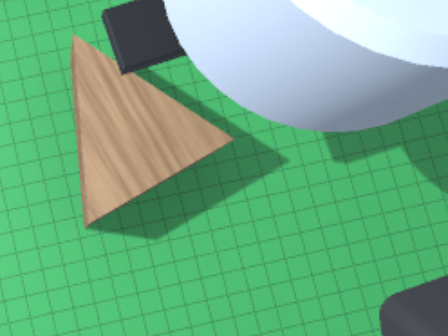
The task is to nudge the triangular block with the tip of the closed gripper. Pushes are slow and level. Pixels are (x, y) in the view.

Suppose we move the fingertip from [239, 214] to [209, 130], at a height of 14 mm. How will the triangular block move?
It slides, and turns counterclockwise by about 25° (seen from above).
